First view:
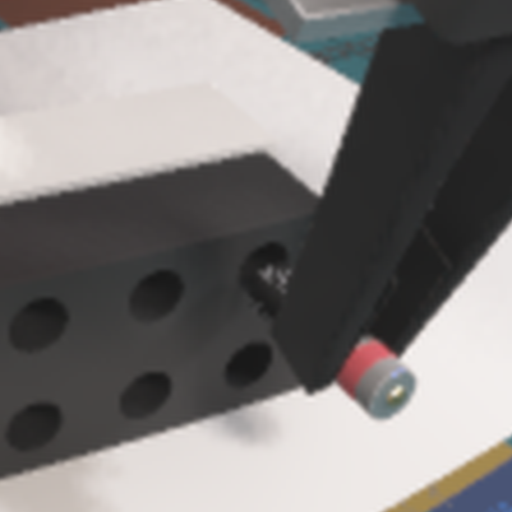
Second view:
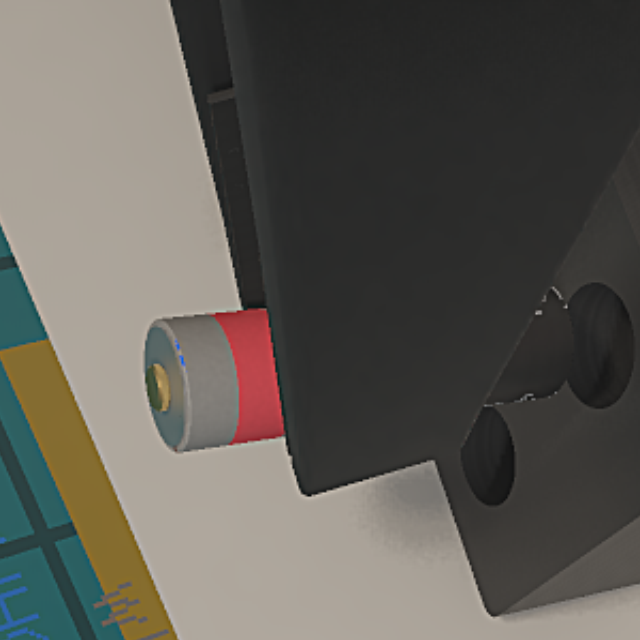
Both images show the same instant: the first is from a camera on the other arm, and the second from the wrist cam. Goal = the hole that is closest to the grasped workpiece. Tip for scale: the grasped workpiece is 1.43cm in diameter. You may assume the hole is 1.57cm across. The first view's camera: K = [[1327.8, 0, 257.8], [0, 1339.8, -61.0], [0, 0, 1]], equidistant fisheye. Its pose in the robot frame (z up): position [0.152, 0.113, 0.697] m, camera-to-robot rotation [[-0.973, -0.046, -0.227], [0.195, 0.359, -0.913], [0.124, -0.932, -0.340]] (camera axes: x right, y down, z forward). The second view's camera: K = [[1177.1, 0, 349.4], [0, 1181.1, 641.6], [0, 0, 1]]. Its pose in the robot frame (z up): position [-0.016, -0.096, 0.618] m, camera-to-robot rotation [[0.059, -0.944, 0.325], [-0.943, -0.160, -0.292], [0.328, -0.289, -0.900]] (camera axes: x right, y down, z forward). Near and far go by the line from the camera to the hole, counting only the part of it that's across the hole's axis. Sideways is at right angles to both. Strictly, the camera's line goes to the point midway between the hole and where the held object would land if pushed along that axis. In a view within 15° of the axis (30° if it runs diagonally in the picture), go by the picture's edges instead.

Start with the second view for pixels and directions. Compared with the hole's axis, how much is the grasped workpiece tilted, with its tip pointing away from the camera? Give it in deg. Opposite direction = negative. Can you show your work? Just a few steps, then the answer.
Tip at (541, 339)
50 mm back along its center line: (163, 387)
If it were straight, that would be at (160, 387)
The difference has a component of 3.1 px closer to the camera
At about 2.62 px/mm, that's 3.1 / 2.62 = 1.2 mm
Its tail end leans asin(1.2 / 50) = 1° that way, so its tip points farther from the camera
Answer: 1
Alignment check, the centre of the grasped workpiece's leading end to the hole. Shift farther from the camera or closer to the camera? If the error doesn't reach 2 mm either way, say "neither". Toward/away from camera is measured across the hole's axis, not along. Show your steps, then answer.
The second view: tip at (541, 339), hole at (595, 346)
The first view: tip at (272, 286), hole at (263, 268)
Let g be the gap along the axis, d the offset away from the second view's camera, and s the offset downward in the second view
s ≈ -1.7 mm
In the second view it looks 6.6 mm out along the axis: 0.8 g + 0.6 d = 6.6
In the first view it looks 1.9 mm across the axis (down is positive): 0.93 d - 0.36 s = 1.9
Solving: g = 7.2 mm, d = 1.4 mm
Answer: neither
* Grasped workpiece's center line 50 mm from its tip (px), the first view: (394, 396)
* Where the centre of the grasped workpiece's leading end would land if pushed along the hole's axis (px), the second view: (587, 333)
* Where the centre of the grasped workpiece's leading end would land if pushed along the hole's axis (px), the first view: (256, 271)
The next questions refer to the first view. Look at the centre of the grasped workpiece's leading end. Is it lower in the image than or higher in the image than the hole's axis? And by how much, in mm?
Lower, 1.9 mm
